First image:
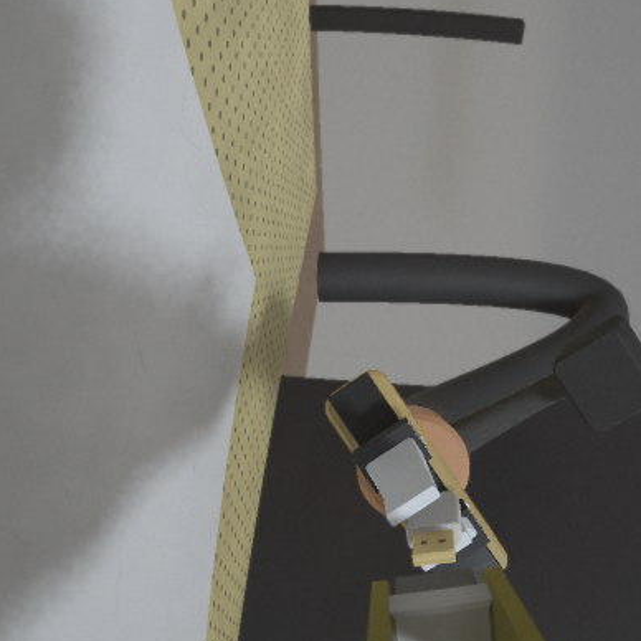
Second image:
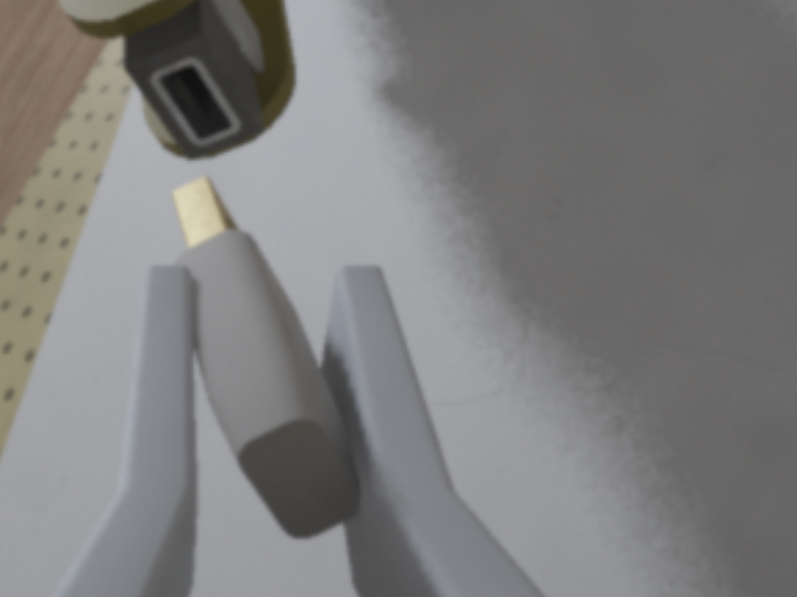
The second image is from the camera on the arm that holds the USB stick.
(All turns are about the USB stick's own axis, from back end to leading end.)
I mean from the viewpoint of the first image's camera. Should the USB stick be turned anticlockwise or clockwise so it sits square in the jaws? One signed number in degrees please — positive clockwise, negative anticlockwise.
-26
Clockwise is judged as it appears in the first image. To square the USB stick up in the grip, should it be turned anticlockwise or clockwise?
anticlockwise
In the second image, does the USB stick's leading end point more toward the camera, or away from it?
away
